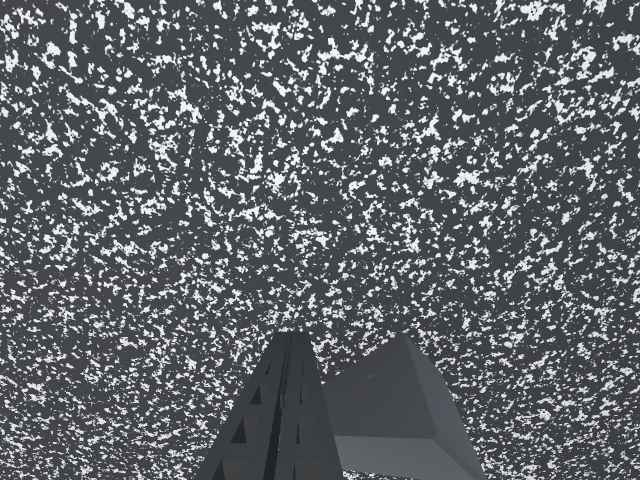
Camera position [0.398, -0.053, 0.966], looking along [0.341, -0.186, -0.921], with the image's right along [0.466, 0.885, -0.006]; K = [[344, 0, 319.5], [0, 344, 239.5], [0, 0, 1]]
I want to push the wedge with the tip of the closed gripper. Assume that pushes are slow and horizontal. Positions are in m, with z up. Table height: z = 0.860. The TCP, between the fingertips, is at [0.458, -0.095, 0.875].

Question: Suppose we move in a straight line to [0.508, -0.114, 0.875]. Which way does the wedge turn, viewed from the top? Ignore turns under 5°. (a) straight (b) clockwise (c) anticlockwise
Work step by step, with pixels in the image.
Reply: The push goes from [292, 338] to [313, 448].
In the image, it goes mostly down.
The center of mass is at [371, 418].
The push's line passes left of the center of mass.
Pushing down, left of the center of mass, turns it counterclockwise.
Answer: c
